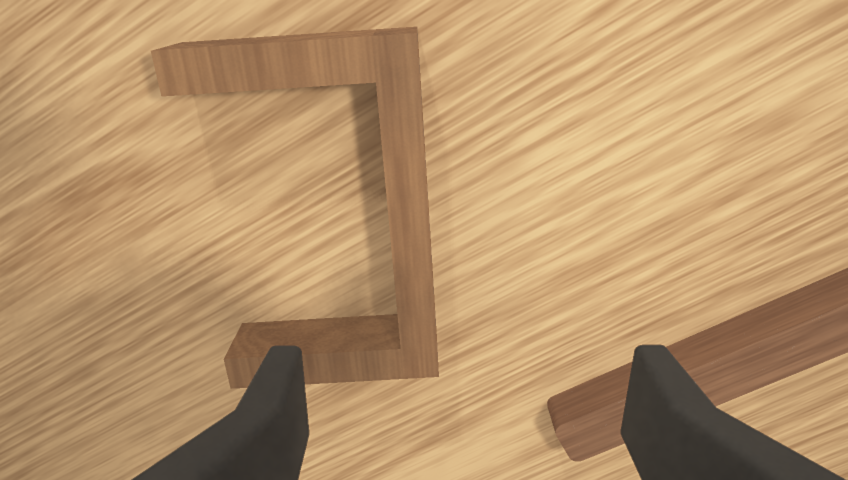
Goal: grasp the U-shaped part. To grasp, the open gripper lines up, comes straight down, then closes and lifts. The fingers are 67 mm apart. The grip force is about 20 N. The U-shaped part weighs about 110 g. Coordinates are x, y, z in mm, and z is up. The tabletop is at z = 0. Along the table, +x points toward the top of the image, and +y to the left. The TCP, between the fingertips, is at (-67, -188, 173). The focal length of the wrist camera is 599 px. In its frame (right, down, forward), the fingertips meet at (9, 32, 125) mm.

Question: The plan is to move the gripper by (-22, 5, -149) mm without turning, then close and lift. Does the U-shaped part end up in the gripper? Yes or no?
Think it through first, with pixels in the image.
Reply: Open fingertips: (356, 223) and (504, 223)
Their height above the table: 24 mm
Way in: clear.
The fingers overlap it by 8 mm from their tips.
Width at the pads: 17 mm
Once gripped, the pads press on it head-on.
Weight: about 110 g
Center of mass: (352, 217), 26 mm horizontally from the middle of where it's gripped
The pads can hold that.
Answer: Yes

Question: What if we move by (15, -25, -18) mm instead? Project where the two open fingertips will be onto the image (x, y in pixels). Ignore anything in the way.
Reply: (424, 287) and (719, 286)
